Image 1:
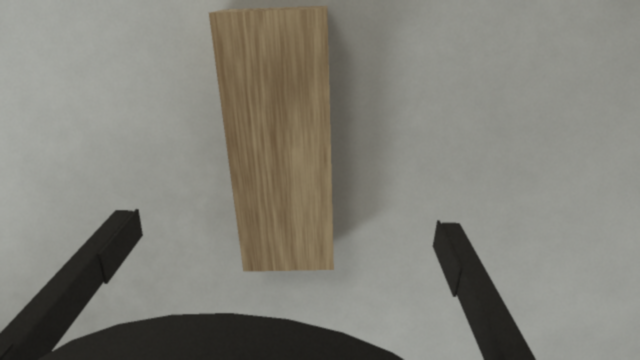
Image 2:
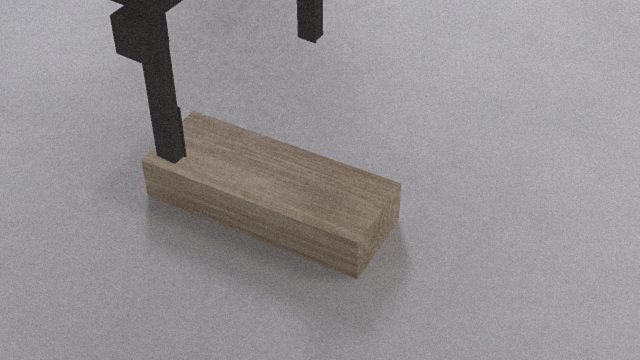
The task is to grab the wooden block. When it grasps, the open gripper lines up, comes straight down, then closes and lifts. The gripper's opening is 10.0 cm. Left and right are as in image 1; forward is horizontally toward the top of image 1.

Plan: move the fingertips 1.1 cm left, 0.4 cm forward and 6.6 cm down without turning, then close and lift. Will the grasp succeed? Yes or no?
Yes
